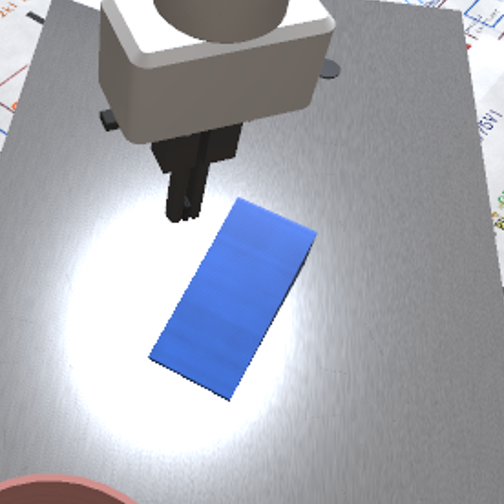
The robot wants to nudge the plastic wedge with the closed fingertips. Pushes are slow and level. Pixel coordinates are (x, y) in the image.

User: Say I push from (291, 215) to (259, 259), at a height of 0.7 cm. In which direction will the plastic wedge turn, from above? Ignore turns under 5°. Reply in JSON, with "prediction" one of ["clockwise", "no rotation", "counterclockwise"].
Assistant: {"prediction": "no rotation"}
